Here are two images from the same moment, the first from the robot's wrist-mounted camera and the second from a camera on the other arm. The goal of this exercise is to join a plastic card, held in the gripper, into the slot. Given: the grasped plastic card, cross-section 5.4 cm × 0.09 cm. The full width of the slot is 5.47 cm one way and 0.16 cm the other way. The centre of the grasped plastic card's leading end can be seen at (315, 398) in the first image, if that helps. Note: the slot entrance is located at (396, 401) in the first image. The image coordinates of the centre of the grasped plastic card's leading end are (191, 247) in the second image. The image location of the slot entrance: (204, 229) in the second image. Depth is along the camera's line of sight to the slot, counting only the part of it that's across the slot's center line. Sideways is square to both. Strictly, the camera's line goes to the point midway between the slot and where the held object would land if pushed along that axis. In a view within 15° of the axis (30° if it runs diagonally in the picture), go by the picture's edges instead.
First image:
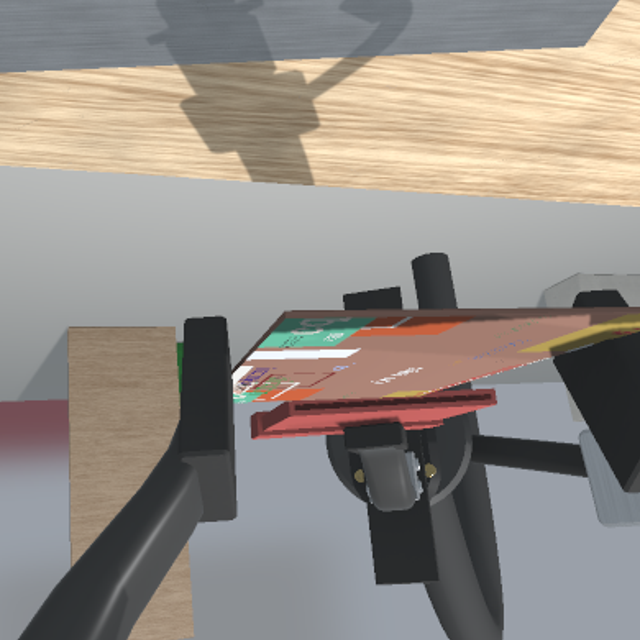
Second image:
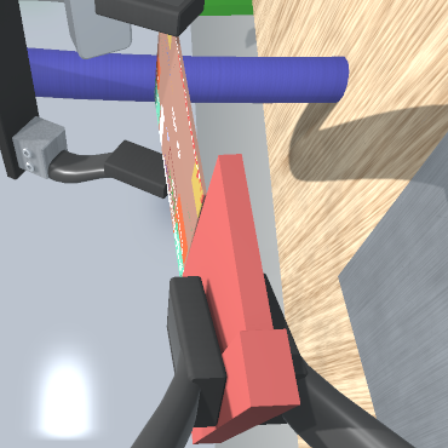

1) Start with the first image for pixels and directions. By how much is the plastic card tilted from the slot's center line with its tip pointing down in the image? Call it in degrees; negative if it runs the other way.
-1.5
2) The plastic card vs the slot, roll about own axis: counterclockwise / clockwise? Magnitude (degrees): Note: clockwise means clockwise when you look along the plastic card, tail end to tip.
Clockwise, 1.0°
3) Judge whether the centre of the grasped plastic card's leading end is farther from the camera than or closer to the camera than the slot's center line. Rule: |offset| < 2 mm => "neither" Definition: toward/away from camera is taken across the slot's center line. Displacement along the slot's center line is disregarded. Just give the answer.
Closer
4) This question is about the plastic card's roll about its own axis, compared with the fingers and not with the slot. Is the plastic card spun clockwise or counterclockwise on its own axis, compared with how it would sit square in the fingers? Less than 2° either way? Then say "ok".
ok
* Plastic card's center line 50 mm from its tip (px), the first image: (392, 363)
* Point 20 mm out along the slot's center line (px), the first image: (429, 389)
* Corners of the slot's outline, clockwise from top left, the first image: (297, 404), (488, 393), (489, 399), (297, 410)
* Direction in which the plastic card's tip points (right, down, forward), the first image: [-0.17, 0.22, 0.96]
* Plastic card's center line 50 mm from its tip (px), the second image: (171, 115)
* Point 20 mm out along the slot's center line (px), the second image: (195, 162)
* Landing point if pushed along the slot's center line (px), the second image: (194, 271)
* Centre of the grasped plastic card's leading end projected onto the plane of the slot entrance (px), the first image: (306, 402)
